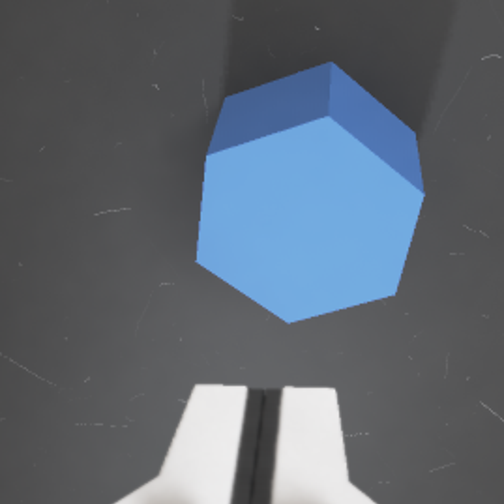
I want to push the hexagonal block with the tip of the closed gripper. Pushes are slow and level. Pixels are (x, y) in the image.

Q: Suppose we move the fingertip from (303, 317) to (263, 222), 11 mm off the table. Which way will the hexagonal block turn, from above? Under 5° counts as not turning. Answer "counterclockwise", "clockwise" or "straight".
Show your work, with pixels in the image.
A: In the image, it goes mostly up.
The center of mass is at (309, 195). Projected to the push's height, it's at (310, 179).
The push's line passes left of the center of mass.
Pushing up, left of the center of mass, turns it clockwise.
Answer: clockwise
